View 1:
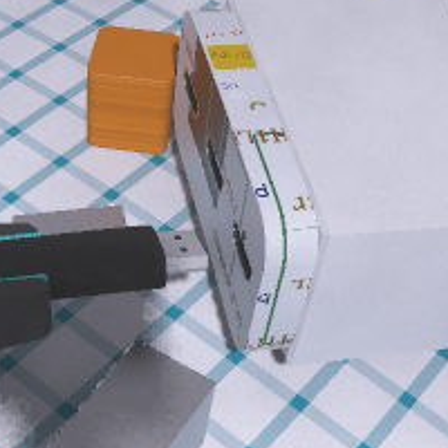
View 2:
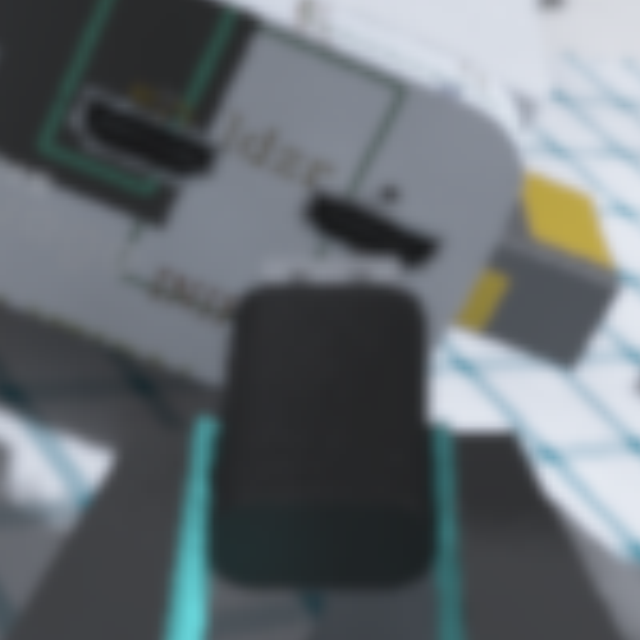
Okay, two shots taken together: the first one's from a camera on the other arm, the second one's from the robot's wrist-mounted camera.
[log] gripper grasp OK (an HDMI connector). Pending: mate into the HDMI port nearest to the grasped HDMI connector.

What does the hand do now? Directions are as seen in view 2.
Turn the HDMI connector 25° clockwise, as seen from its rear end. Shift the HDMI connector 4.0 mm right and 0.9 mm towards the camera. Then slide it straight in.
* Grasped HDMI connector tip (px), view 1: [200, 251]
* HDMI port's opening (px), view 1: [241, 252]
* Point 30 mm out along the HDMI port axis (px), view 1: [98, 266]
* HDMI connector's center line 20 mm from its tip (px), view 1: [106, 260]
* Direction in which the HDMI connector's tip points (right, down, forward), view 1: [0.99, -0.12, 0.12]
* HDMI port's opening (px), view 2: [369, 234]
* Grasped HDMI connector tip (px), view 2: [331, 275]
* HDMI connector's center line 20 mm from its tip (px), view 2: [327, 374]
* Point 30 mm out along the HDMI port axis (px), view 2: [369, 379]
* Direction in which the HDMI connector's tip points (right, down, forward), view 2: [0.00, -0.42, 0.91]
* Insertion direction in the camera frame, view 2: [0.00, -0.42, 0.91]
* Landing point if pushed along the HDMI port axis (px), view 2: [332, 241]
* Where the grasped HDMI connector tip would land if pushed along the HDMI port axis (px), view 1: [236, 248]
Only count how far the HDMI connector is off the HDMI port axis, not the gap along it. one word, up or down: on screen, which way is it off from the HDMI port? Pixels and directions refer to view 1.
up
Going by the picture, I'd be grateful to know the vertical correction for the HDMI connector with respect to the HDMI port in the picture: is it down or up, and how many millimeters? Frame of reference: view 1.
Down, 1.0 mm
